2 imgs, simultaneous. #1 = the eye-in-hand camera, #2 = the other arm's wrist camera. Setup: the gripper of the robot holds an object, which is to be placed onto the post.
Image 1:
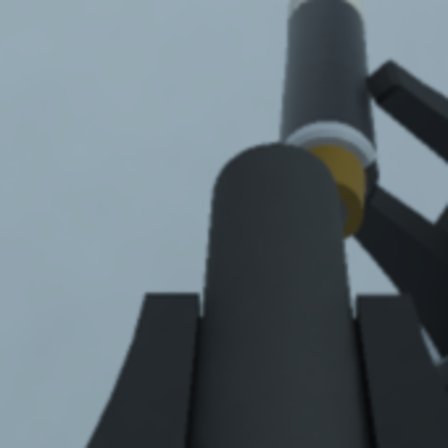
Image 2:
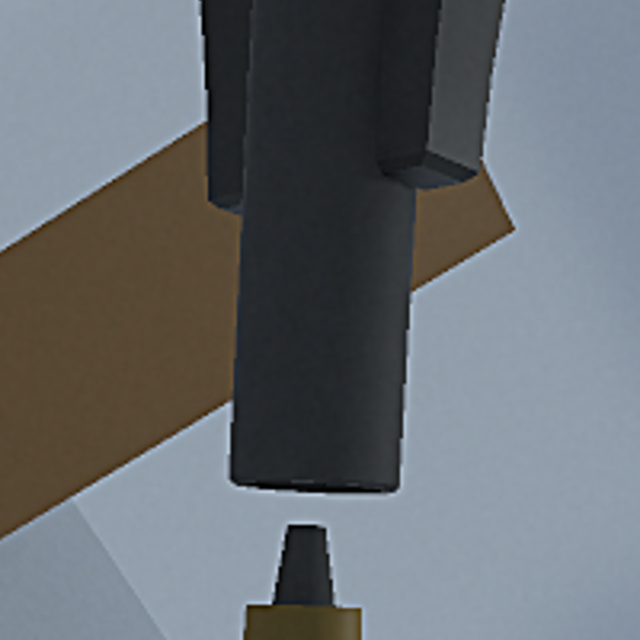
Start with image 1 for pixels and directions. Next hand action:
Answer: Swing the object's back end 3° left, pivoting on its leading end. Move the object 5.2 mm right and 6.0 mm away from the camera. Then push it straight on.
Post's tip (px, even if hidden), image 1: (327, 238)
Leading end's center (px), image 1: (275, 197)
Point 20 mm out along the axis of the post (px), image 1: (328, 365)
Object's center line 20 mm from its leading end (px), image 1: (277, 328)
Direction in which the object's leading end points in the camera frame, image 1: [-0.01, -0.38, 0.93]
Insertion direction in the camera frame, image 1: [0.04, -0.36, 0.93]
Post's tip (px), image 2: (306, 526)
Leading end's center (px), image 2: (313, 488)
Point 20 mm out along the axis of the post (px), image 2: (316, 206)
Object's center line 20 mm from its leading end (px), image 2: (329, 190)
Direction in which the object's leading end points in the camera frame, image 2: [-0.05, 1.00, 0.07]
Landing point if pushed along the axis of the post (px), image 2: (311, 536)
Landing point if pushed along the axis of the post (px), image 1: (276, 181)
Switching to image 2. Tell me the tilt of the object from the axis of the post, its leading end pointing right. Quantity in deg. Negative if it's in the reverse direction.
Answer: -1
